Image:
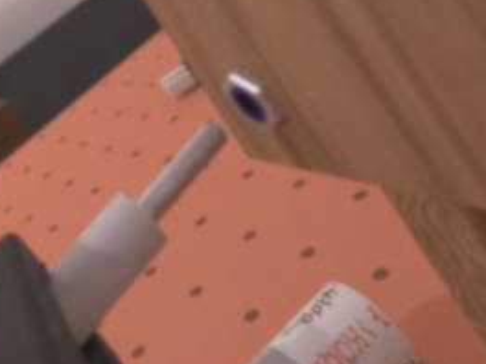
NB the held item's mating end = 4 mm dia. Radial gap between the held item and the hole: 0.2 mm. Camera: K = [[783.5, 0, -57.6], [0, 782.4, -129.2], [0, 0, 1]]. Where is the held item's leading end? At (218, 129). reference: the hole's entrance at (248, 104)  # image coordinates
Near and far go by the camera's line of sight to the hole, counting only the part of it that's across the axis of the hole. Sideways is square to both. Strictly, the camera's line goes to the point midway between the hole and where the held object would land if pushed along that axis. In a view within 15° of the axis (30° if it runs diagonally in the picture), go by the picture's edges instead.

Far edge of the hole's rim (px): (243, 108)
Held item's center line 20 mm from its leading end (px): (132, 228)
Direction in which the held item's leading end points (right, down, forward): [0.73, -0.60, 0.33]
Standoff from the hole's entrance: 6.1 mm
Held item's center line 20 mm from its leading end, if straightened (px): (123, 214)
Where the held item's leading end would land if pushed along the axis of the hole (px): (246, 104)
